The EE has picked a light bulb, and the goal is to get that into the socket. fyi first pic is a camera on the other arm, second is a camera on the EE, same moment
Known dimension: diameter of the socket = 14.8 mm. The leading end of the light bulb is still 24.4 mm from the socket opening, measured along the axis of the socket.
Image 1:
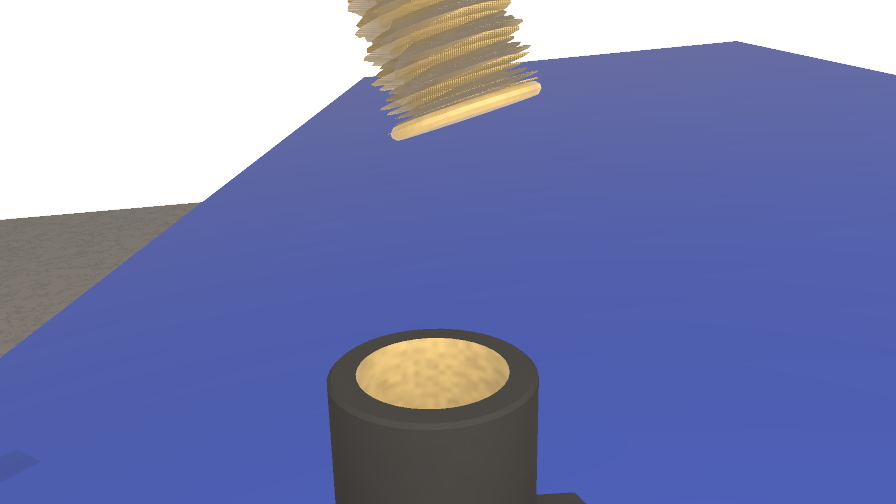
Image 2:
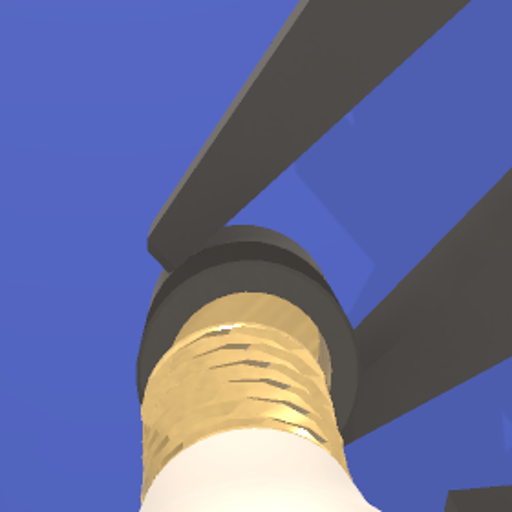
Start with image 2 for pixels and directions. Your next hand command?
Tilt the light bulb's back end 3° to the left and 20° toward the top of the picture, pivoting on its leading end. Move the light bulb 1.7 mm to the right and 3.2 mm toward the bottom of the picture. Then slide it straight in.
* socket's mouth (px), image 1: (432, 370)
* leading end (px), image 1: (467, 117)
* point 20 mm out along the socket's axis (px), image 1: (427, 166)
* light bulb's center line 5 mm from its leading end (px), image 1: (449, 60)
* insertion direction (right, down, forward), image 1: [0.02, 0.95, 0.32]
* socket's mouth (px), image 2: (249, 374)
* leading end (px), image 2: (235, 400)
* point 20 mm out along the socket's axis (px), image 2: (257, 429)
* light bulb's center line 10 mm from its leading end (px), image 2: (245, 484)
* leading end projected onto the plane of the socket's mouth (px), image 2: (230, 338)
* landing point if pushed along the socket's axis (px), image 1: (469, 373)
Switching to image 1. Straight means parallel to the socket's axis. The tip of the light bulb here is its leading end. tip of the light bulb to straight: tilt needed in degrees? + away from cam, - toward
+11°
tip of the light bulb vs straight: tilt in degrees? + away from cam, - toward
-11°
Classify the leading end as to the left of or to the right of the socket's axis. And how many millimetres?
right, 3.6 mm
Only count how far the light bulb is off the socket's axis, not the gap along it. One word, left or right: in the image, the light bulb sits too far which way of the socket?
right
